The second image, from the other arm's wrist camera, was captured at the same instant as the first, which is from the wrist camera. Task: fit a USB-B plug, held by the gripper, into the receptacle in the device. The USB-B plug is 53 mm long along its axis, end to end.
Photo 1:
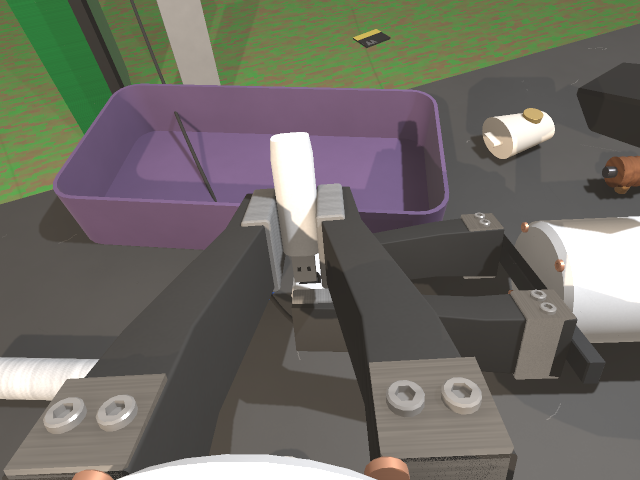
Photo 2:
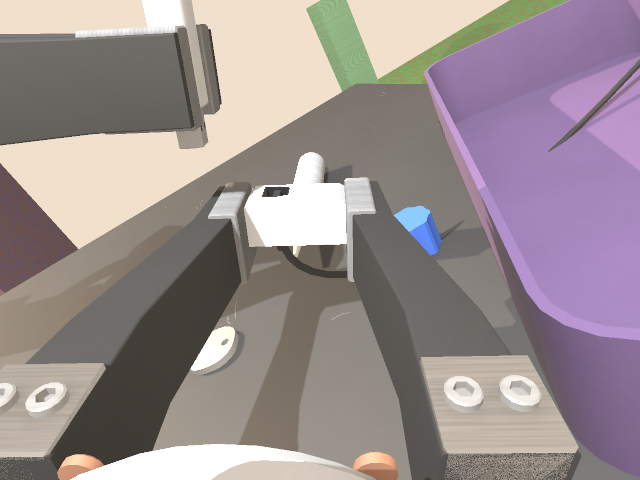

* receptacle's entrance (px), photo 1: (310, 277)
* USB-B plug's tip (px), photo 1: (306, 276)
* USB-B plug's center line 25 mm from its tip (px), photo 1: (298, 216)
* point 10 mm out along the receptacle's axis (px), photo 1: (308, 258)
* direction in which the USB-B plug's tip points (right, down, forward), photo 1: [0.08, 0.87, 0.48]
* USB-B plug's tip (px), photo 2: (194, 145)
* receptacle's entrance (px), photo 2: (276, 191)
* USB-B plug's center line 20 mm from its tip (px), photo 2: (182, 78)
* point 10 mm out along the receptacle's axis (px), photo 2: (273, 162)
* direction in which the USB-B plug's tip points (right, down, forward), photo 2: [0.05, 0.88, 0.47]
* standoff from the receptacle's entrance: 16.9 mm
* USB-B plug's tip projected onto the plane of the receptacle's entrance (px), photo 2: (204, 194)
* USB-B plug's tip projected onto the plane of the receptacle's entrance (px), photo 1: (310, 312)
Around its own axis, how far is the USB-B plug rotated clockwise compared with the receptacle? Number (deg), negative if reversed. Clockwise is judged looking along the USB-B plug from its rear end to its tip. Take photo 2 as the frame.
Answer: -0.3
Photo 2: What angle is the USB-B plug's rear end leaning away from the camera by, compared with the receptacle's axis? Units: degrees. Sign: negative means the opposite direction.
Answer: 0.0
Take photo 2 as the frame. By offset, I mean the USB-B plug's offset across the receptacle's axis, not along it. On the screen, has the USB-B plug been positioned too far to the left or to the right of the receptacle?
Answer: It has been positioned too far to the left.
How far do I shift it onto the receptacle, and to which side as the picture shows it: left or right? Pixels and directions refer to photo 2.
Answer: 23.8 mm to the right
